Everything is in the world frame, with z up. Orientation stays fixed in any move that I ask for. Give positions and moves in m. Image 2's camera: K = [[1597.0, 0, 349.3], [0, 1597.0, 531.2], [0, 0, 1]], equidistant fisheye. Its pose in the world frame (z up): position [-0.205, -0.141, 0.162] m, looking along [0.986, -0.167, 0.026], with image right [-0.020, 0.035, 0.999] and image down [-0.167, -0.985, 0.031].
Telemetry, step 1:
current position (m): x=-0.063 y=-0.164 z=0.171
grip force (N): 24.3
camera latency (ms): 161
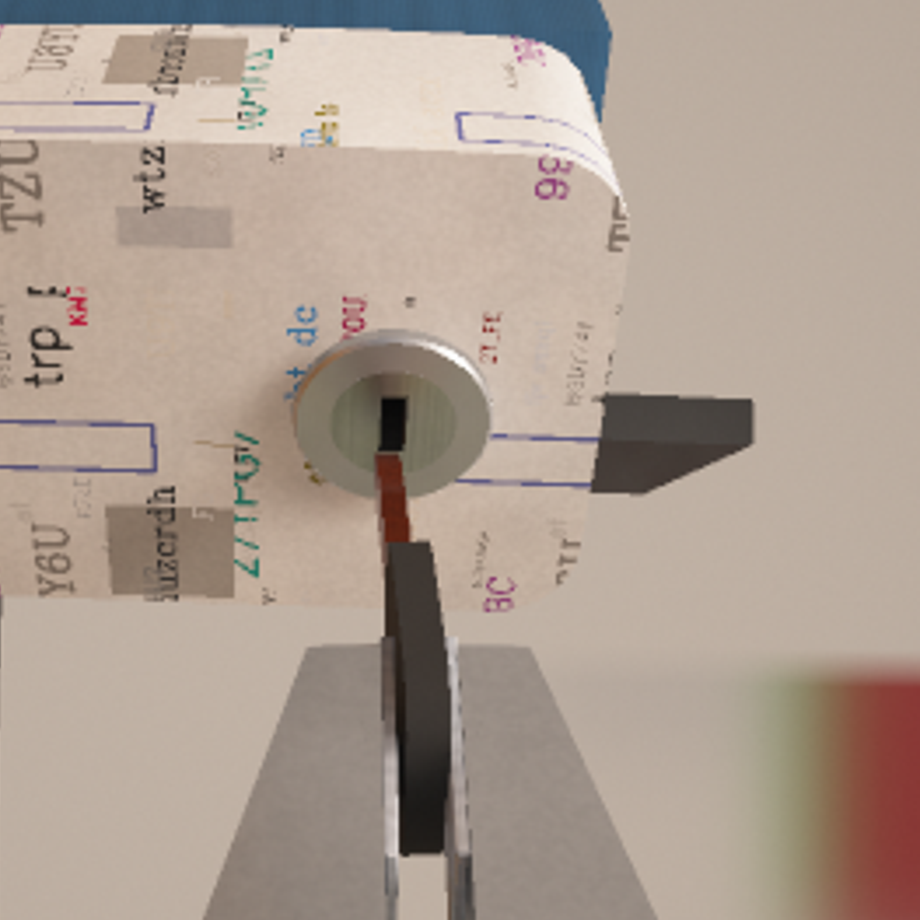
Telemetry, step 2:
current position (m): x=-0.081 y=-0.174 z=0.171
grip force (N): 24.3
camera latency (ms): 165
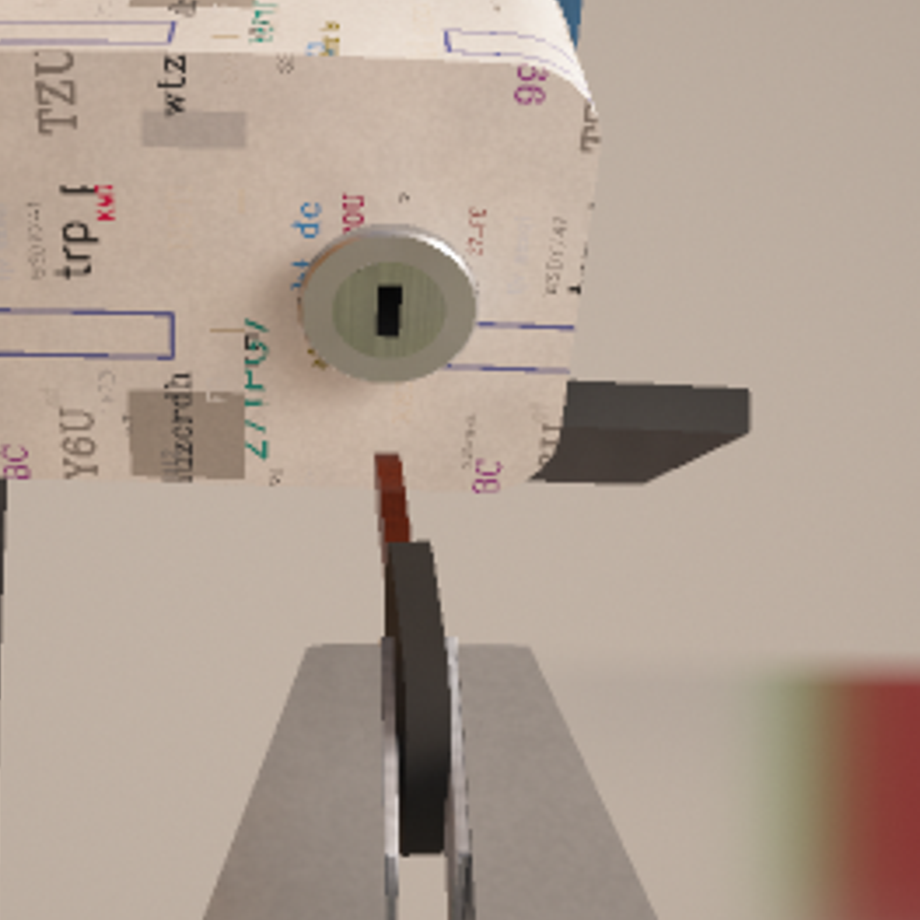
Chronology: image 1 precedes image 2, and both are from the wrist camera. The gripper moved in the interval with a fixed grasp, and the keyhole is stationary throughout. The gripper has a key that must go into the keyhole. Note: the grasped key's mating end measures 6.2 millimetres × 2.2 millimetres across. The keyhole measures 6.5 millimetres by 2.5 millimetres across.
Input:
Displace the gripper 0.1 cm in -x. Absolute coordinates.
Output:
x=-0.082 y=-0.174 z=0.171
